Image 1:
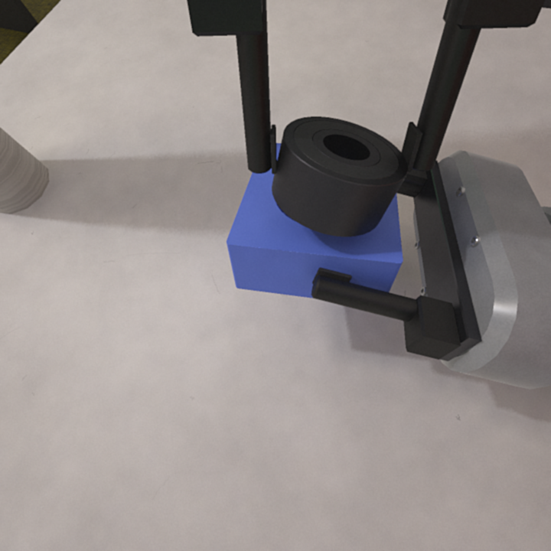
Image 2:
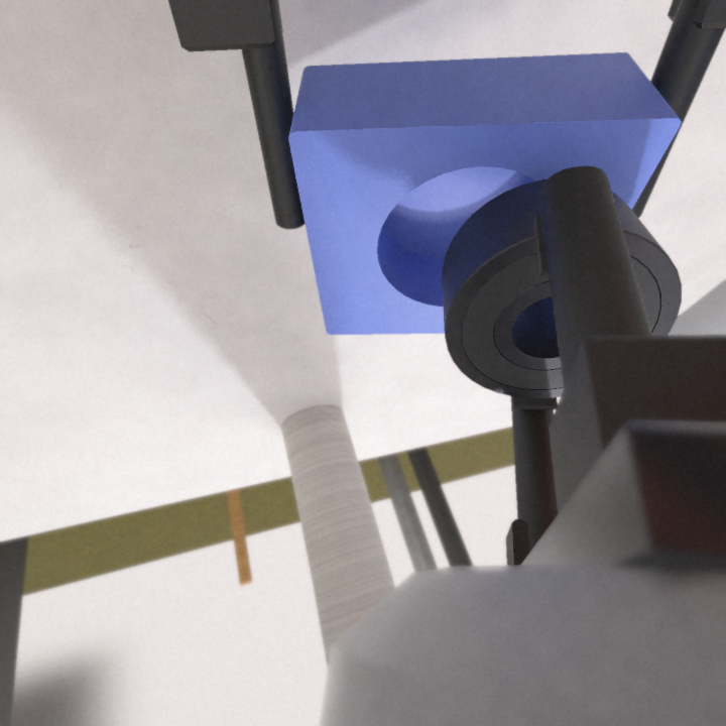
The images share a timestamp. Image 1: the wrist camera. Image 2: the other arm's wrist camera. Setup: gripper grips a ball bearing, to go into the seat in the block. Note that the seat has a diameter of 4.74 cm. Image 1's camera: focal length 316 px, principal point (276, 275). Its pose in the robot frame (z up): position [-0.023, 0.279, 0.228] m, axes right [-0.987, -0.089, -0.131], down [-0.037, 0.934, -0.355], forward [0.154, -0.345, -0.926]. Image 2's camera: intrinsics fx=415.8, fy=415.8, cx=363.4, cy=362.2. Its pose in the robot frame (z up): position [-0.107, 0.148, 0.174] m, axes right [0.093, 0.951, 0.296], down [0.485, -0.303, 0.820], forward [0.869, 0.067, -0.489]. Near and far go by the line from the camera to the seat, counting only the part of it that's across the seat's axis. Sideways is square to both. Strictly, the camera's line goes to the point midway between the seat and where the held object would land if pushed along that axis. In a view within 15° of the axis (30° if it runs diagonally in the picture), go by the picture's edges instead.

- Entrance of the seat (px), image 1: (324, 193)
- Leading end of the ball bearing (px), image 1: (327, 197)
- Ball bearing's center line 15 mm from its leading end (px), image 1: (339, 164)
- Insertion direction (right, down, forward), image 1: [0.03, 0.62, 0.78]
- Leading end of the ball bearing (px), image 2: (535, 272)
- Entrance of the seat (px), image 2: (464, 249)
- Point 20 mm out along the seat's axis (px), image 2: (474, 305)
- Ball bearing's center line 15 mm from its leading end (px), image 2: (547, 308)
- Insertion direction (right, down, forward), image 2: [0.02, -0.84, 0.55]
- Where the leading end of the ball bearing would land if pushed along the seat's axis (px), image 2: (527, 244)
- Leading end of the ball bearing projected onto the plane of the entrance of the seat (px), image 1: (324, 217)
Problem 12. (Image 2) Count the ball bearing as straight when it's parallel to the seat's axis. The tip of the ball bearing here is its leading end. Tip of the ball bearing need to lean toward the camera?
Yes
